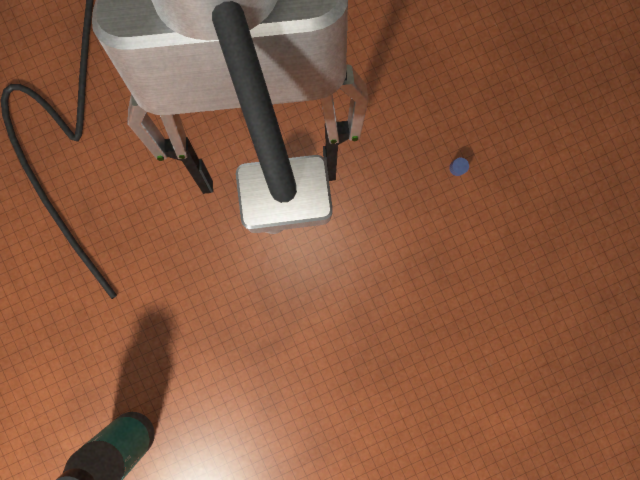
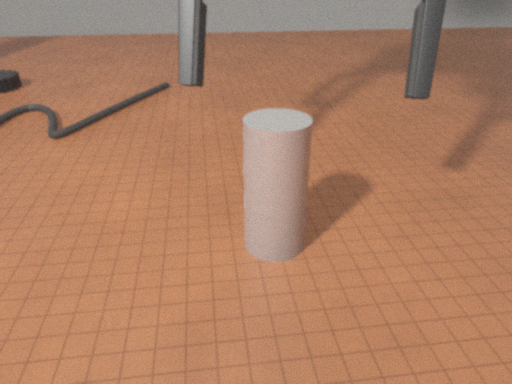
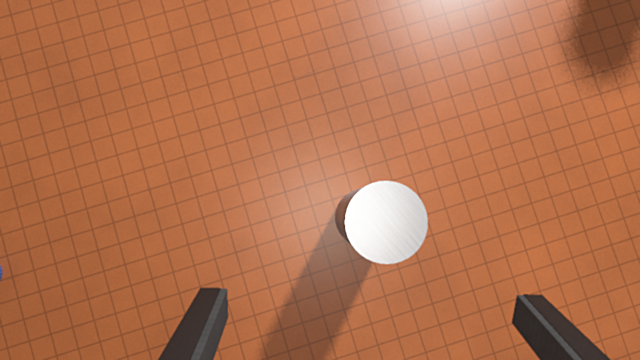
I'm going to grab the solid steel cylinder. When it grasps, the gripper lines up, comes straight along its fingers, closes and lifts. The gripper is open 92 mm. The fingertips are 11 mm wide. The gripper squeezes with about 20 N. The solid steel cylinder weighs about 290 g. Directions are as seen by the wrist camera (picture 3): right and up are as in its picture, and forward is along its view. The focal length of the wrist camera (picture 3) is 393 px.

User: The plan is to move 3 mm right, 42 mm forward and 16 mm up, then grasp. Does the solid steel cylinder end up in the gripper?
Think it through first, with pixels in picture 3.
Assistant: Open fingertips: [257, 235] and [471, 240]
Their height above the table: 24 mm
Way in: clear.
The fingers overlap it by 31 mm from their tips.
Width at the pads: 26 mm
Once gripped, the pads press on it about 15° from head-on.
Weight: about 290 g
Center of mass: [372, 219]
The pads can hold that.
Answer: Yes
